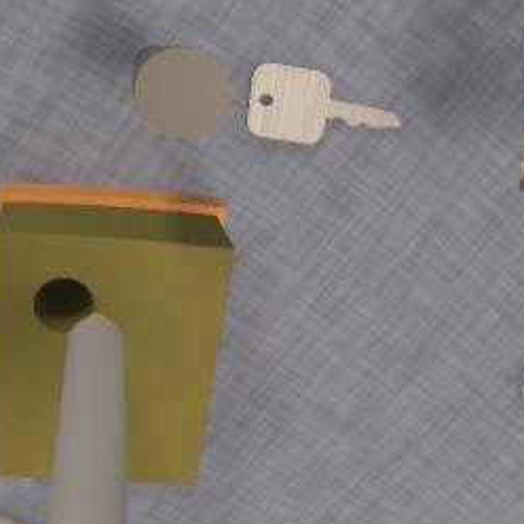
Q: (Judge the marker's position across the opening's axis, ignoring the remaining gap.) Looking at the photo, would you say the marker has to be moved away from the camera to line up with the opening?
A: No
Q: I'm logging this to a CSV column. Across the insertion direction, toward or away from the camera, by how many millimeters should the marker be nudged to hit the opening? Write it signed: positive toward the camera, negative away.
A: 1.3
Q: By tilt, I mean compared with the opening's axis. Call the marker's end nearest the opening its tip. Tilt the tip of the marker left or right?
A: Left
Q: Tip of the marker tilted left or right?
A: Right
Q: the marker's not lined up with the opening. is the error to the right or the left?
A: to the right
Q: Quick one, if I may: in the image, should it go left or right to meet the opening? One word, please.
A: left
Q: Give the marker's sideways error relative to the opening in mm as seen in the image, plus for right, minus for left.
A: +8.9 mm
